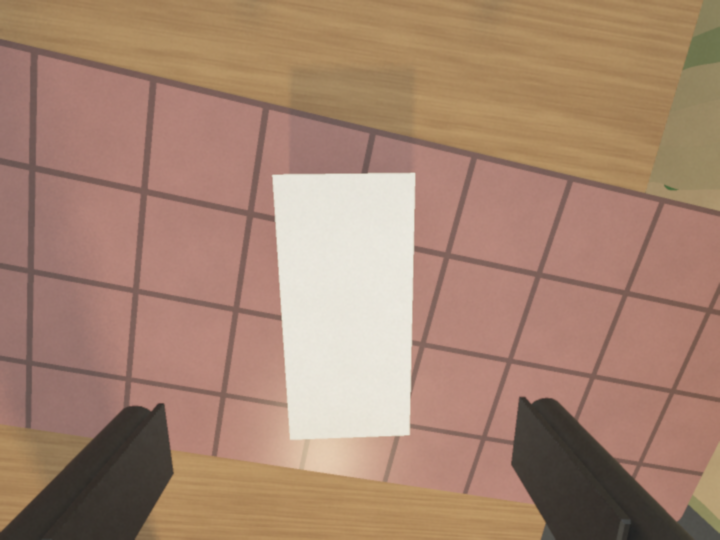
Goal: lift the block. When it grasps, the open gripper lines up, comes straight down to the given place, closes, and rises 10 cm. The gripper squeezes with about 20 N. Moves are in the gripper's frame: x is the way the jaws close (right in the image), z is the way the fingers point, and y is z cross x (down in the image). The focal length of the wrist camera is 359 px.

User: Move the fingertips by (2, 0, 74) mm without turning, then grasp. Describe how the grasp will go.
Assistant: The fingers miss it, and close on air.
